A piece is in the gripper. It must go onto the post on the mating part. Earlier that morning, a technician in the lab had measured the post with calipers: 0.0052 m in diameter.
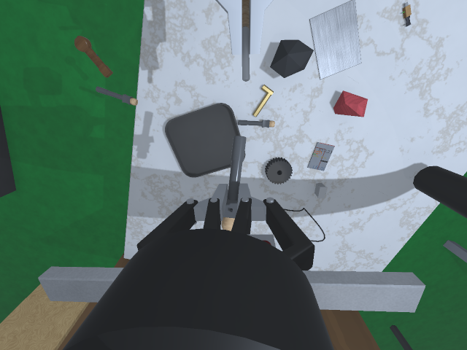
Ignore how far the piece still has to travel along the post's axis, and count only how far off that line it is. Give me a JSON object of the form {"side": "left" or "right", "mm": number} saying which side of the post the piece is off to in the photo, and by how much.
{"side": "left", "mm": 5.5}

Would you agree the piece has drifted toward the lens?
No

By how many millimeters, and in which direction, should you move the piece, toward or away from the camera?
7.3 mm toward the camera

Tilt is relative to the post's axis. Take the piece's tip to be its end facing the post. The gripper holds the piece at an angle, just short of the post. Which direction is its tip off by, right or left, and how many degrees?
Right, 8 degrees
